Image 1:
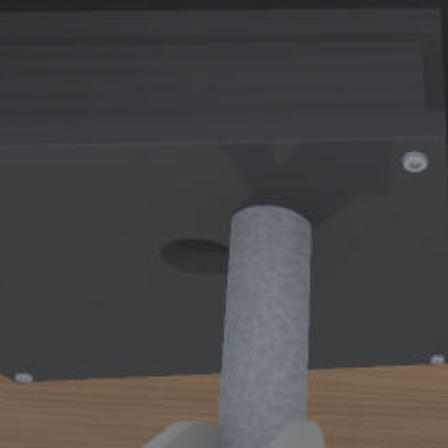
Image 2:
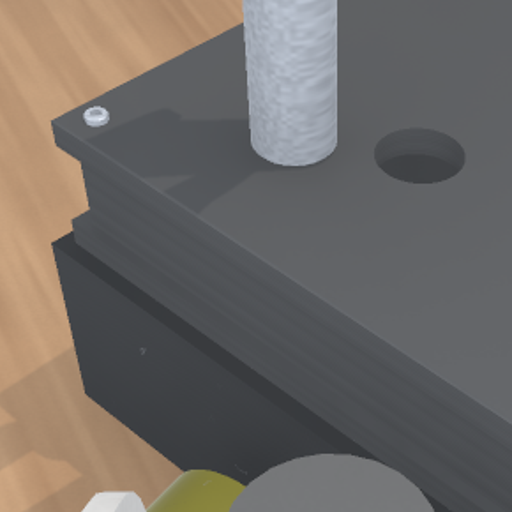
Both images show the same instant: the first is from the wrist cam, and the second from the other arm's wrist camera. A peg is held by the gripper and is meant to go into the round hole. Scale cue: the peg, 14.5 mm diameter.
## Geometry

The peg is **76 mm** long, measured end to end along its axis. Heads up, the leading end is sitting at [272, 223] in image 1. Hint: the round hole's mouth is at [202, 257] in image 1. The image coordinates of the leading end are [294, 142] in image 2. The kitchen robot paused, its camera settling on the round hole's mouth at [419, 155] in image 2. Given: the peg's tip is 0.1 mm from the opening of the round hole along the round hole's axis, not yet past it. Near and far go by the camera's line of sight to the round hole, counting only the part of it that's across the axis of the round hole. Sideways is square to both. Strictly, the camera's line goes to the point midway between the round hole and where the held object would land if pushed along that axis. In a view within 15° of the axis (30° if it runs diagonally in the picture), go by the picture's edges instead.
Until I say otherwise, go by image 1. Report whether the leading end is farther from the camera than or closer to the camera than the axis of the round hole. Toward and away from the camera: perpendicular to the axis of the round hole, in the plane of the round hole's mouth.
Closer
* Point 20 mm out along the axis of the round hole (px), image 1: [195, 348]
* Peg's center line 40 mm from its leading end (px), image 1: [262, 425]
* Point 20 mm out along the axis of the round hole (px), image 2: [426, 49]
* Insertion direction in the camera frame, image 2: [-0.05, 0.66, 0.75]
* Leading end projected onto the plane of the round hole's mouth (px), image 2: [294, 143]
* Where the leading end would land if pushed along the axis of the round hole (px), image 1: [272, 223]
